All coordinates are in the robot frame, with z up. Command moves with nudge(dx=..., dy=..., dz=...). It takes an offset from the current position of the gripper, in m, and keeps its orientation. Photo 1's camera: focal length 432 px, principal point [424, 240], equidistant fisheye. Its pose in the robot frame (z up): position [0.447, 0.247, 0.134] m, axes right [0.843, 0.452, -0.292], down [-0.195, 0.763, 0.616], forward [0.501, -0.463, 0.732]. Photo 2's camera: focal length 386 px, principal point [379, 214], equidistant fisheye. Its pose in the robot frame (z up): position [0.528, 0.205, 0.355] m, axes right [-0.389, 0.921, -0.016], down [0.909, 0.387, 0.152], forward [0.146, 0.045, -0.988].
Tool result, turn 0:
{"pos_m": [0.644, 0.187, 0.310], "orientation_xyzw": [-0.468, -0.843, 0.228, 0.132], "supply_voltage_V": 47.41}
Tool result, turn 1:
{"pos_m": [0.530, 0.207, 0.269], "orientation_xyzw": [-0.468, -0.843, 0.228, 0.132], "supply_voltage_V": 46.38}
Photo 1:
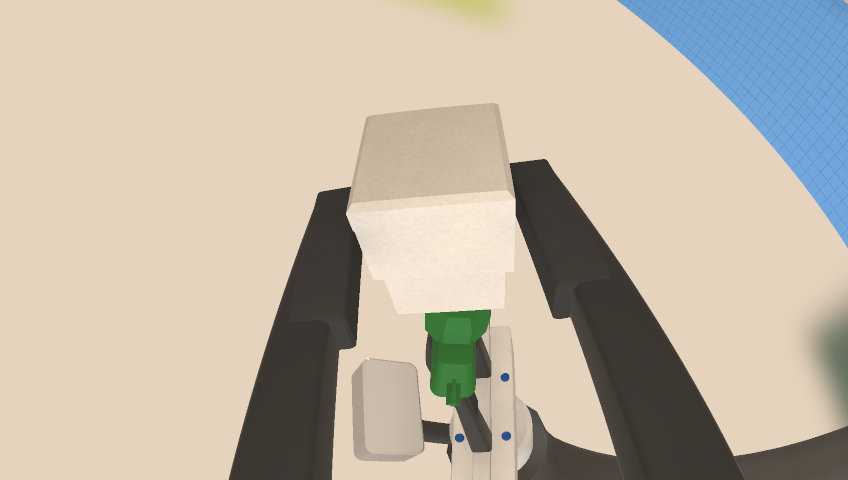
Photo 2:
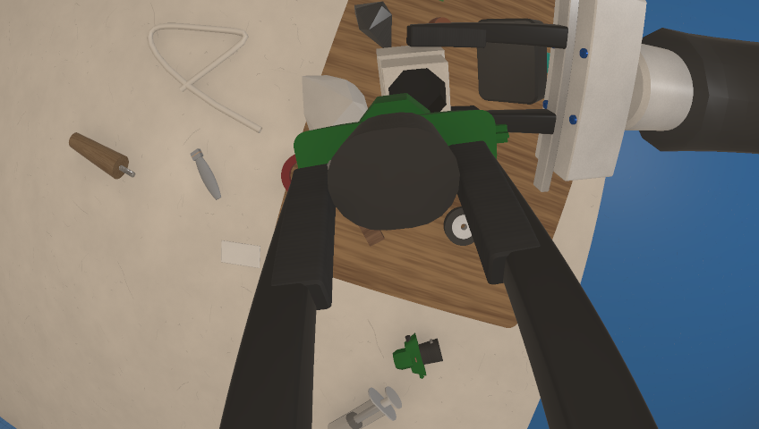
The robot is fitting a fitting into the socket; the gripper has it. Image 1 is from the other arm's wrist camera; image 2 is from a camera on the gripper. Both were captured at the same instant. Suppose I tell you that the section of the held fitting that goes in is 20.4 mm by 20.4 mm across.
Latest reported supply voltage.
46.38 V

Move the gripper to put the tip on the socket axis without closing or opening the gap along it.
nudge(dx=-0.005, dy=0.008, dz=0.000)

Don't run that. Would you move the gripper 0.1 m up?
nudge(dx=0.000, dy=0.000, dz=0.100)

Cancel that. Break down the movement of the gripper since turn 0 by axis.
[-0.114, 0.020, -0.041]
